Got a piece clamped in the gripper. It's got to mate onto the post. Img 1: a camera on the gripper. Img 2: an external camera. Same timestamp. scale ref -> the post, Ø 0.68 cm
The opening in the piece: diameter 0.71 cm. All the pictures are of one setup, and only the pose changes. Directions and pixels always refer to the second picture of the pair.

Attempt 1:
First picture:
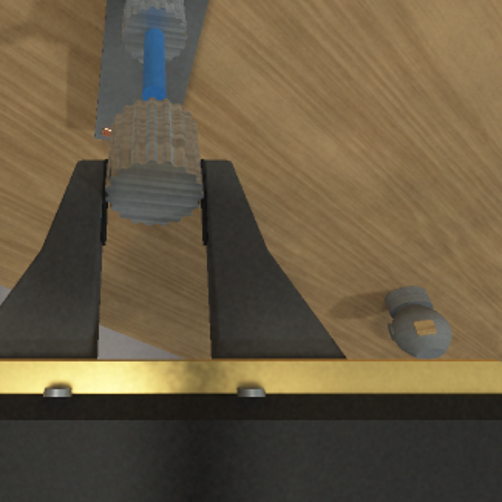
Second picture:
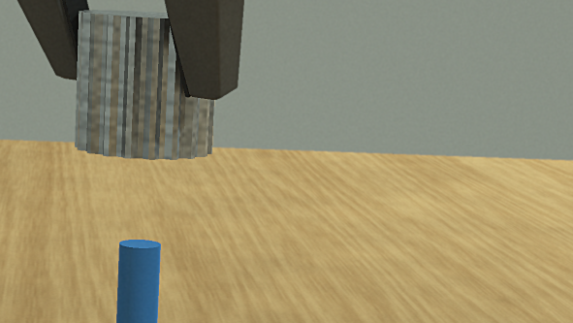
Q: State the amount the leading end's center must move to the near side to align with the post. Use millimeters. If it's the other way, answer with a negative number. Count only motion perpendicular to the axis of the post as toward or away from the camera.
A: 0.0
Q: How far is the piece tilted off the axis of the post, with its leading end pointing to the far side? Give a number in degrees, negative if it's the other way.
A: 0
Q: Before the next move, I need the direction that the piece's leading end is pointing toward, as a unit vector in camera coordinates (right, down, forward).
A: [-0.06, 0.98, 0.19]

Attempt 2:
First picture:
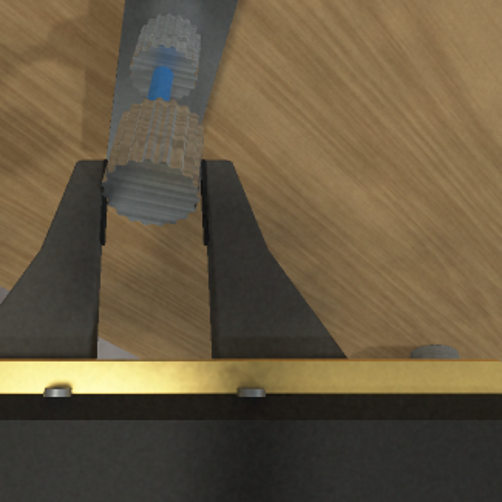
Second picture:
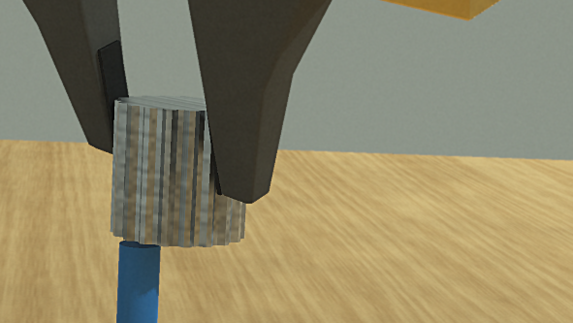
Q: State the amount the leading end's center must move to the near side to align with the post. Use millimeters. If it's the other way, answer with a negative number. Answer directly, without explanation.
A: 1.7
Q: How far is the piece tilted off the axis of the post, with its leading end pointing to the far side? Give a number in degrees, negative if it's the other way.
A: 0
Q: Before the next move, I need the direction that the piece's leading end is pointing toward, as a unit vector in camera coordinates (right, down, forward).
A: [-0.06, 0.98, 0.19]

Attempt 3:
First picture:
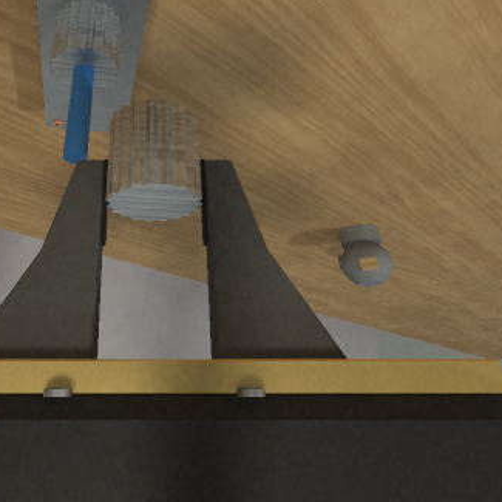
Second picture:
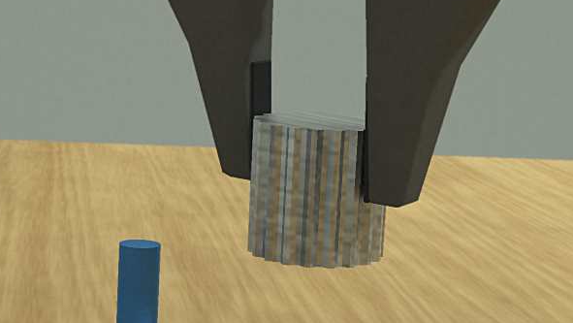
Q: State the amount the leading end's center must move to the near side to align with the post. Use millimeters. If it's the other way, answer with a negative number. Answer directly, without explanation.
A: -1.3
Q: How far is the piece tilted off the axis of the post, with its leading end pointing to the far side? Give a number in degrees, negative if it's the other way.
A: 1
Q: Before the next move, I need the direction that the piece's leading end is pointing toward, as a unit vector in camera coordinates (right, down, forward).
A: [-0.05, 0.98, 0.21]

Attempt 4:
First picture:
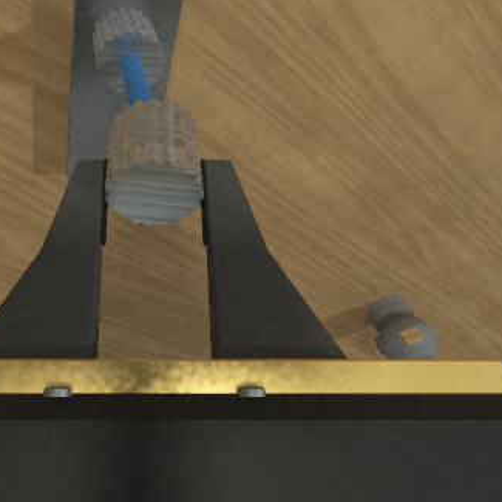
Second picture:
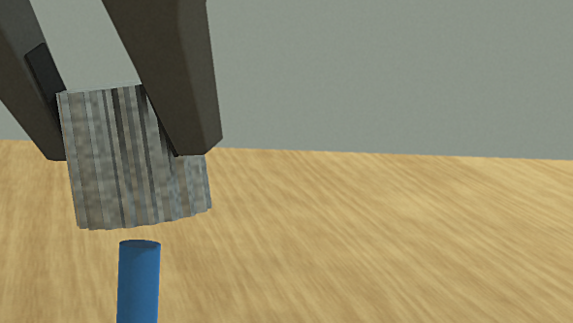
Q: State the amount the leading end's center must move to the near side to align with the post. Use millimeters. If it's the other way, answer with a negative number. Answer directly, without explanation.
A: -1.4
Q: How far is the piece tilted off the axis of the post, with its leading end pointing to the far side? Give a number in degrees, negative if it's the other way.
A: -2
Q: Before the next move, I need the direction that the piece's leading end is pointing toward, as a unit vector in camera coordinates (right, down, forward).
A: [0.13, 0.98, 0.16]

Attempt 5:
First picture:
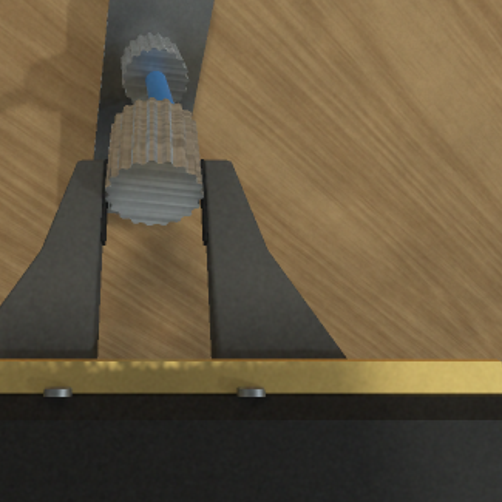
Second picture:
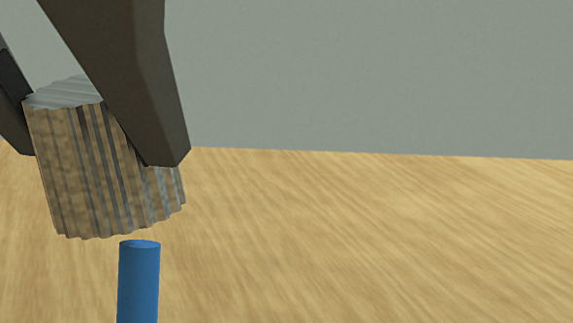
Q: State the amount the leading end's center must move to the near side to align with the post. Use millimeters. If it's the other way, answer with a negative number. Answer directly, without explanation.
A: 1.5
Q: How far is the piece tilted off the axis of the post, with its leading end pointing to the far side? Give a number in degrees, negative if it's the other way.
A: 9
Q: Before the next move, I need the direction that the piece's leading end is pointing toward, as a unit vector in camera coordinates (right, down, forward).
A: [0.19, 0.92, 0.35]
